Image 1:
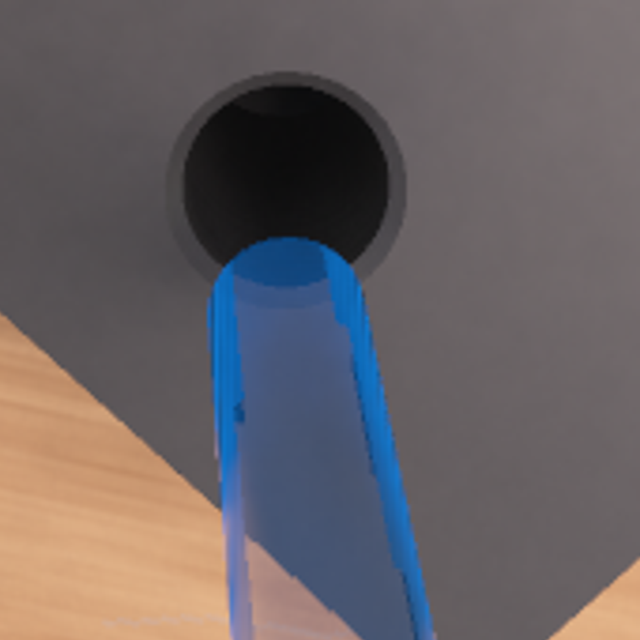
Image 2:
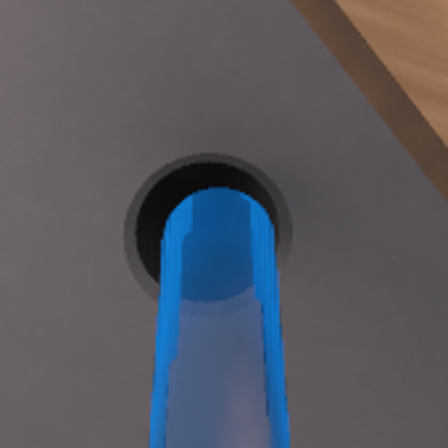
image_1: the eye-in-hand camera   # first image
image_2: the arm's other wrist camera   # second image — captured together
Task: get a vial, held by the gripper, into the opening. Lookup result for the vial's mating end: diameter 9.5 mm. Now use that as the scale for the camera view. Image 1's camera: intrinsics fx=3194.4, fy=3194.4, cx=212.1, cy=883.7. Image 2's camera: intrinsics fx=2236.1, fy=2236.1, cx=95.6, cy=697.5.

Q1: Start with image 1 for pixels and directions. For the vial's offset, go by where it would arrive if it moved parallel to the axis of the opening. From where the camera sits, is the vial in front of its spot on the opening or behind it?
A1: behind
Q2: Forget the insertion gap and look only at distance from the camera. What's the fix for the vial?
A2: Move it toward the camera.
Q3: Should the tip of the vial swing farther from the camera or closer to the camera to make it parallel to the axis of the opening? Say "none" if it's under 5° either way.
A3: none
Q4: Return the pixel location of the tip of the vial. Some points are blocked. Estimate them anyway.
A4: [286, 309]
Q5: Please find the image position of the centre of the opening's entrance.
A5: [285, 192]
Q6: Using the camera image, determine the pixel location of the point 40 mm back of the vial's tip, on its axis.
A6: [323, 577]
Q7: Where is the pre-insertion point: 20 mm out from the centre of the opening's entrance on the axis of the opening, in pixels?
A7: [289, 298]
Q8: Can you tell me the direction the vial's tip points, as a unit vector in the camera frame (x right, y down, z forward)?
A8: [-0.03, -0.48, 0.87]
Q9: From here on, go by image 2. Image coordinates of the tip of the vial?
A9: [218, 239]
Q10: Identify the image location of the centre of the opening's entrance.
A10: [207, 236]
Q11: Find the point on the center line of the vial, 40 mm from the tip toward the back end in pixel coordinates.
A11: [219, 421]
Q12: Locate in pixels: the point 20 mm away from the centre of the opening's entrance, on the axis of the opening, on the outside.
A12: [215, 312]
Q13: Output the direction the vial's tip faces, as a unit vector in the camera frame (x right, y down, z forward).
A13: [0.05, -0.49, 0.87]
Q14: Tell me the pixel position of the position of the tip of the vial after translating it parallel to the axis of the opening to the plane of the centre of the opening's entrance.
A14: [213, 198]
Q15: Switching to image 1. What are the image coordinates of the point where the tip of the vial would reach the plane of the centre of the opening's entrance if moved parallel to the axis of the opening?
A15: [284, 247]
